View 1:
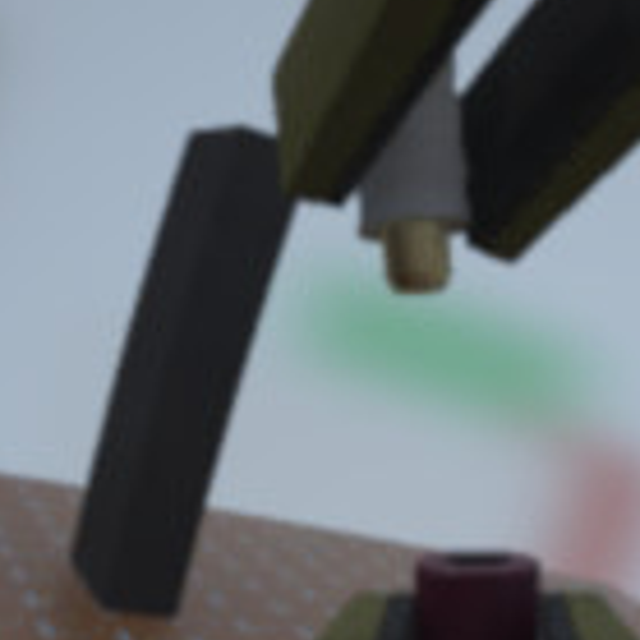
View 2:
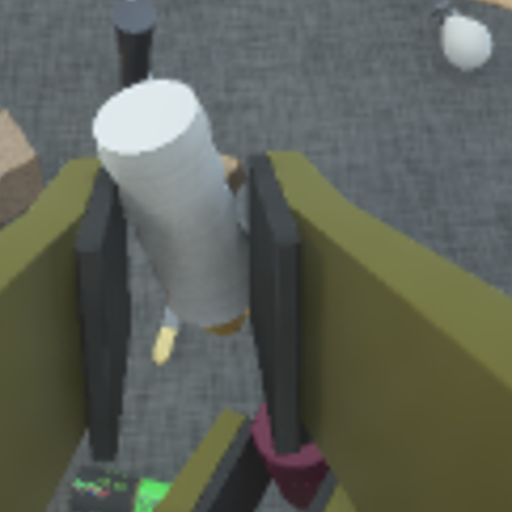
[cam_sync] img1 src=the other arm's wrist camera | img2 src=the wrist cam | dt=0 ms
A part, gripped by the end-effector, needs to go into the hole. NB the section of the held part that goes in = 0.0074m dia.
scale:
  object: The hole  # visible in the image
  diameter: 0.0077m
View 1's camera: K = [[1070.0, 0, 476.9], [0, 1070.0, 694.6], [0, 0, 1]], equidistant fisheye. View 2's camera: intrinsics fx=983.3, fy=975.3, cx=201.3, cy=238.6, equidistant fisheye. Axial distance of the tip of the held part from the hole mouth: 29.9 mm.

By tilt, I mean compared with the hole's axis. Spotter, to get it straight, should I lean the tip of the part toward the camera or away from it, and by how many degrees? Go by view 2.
Away from the camera, 8°
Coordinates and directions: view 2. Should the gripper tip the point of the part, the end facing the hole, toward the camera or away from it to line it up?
Away from it
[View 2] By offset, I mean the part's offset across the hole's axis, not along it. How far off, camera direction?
5 mm too far from the camera.
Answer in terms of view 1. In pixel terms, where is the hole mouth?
(477, 559)
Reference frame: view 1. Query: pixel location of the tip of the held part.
(420, 290)
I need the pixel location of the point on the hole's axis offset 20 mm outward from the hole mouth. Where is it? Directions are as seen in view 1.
(477, 379)
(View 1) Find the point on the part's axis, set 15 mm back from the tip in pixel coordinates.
(408, 161)
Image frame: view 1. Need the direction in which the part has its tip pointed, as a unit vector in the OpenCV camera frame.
[0.09, 0.98, 0.20]
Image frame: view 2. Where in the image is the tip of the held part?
(226, 318)
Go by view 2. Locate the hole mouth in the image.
(296, 425)
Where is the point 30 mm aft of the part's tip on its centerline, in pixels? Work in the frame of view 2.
(163, 161)
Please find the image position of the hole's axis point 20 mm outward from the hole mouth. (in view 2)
(275, 372)
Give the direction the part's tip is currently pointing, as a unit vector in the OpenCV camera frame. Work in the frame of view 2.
[0.25, 0.65, 0.72]
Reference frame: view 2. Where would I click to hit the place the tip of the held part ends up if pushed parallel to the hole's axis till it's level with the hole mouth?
(265, 406)
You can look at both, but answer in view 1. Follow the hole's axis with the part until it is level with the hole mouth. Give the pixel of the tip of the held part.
(422, 558)
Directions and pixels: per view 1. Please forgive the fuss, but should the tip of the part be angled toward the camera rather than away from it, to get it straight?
No
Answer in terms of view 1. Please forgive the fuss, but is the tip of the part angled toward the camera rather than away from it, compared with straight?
Yes
